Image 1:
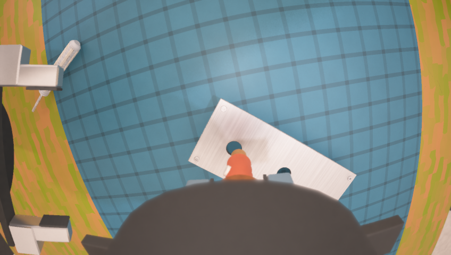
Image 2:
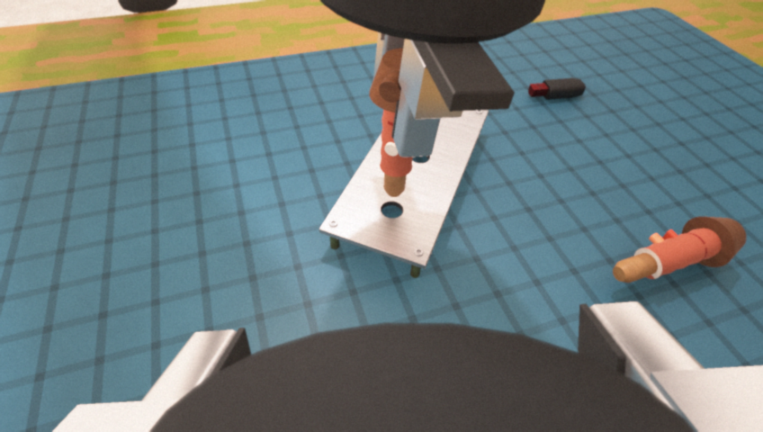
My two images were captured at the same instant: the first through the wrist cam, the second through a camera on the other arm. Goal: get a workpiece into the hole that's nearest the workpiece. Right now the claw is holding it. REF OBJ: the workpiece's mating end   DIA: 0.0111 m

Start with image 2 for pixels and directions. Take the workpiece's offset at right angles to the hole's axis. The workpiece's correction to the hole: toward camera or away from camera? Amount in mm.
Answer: Toward camera, 4 mm.

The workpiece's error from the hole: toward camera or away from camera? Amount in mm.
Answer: Away from camera, 4 mm.
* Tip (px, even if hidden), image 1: (238, 154)
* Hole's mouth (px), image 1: (234, 148)
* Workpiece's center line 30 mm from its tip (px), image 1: (239, 173)
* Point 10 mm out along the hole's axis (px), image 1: (233, 153)
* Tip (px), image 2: (393, 191)
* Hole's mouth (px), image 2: (392, 209)
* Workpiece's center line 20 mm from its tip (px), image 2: (396, 162)
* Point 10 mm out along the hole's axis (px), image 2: (393, 196)
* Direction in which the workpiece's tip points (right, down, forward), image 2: [-0.04, 0.66, 0.75]
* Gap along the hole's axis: 10 mm
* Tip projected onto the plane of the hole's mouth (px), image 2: (392, 204)
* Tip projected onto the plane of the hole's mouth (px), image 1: (238, 149)
